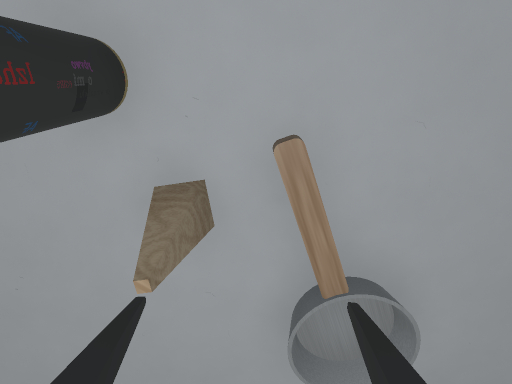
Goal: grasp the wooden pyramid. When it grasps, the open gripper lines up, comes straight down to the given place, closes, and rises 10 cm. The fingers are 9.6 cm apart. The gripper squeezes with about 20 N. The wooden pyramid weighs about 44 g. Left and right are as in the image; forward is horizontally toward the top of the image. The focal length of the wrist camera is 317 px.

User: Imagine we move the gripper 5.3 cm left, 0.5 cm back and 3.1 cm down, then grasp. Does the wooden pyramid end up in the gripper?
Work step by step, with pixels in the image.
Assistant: Open fingertips: (71, 270) and (239, 275)
Their height above the table: 8.5 cm
Way in: clear.
The fingers overlap it by 2.0 cm from their tips.
Width at the pads: 1.4 cm
Once gripped, the pads press on it about 10° from head-on.
Weight: about 44 g
Center of mass: (176, 223), 0.5 cm horizontally from the middle of where it's gripped
The pads can hold that.
Answer: Yes.

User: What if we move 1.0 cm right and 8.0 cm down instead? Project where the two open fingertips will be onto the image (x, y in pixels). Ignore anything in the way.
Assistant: (195, 224) and (330, 229)
